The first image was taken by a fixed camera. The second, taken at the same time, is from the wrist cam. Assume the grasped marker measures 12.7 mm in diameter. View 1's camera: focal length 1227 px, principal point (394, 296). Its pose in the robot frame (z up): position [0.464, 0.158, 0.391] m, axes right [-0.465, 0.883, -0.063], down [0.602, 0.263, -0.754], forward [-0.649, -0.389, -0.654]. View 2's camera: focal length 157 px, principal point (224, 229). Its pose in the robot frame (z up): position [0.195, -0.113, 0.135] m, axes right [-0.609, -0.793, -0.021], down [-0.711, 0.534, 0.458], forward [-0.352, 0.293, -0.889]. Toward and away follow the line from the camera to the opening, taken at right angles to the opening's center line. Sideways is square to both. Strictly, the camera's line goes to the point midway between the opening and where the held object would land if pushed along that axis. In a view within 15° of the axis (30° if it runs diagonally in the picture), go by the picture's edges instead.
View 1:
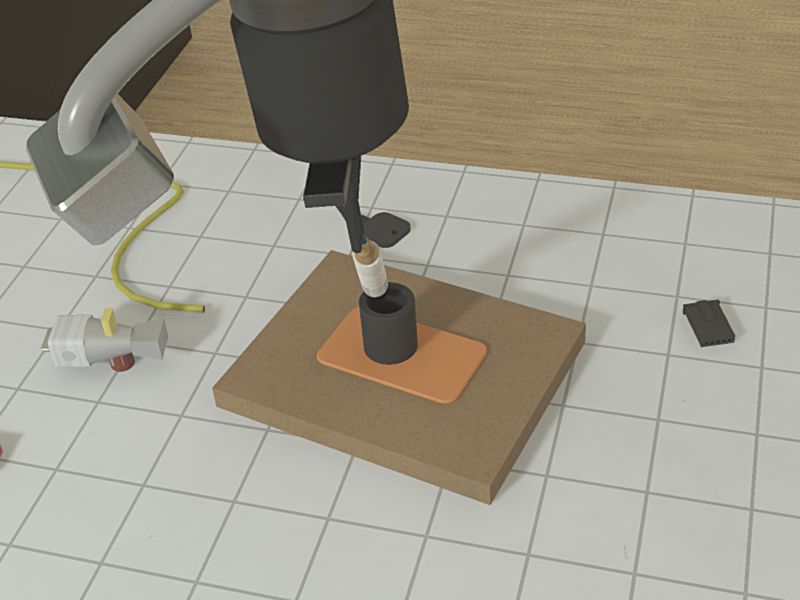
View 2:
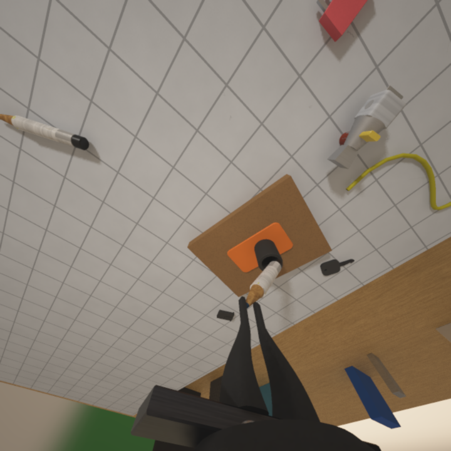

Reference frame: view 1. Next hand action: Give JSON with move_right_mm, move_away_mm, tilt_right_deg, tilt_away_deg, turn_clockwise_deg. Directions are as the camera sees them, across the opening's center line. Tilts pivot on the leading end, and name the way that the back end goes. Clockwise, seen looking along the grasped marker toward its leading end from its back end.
{"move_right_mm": 4.6, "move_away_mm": -4.8, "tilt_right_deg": 2, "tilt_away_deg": 35, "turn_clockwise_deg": 0}
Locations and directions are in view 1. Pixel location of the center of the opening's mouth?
(386, 299)
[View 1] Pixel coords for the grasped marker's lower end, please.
(376, 288)
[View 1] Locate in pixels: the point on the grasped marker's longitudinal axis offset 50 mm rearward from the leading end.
(368, 261)
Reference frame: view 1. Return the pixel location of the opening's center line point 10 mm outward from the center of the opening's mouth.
(385, 284)
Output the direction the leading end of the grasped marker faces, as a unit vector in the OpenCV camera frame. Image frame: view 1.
[0.06, 0.25, 0.97]
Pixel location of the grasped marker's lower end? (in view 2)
(277, 263)
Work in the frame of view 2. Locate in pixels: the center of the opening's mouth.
(270, 263)
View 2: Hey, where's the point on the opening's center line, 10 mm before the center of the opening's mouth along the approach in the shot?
(272, 269)
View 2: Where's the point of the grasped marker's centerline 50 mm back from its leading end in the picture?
(262, 283)
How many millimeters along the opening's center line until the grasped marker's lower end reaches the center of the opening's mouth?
3.7 mm
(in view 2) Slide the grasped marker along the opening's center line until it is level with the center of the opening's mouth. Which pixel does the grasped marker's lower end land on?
(276, 261)
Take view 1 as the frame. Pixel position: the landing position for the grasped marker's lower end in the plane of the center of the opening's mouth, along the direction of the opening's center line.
(376, 294)
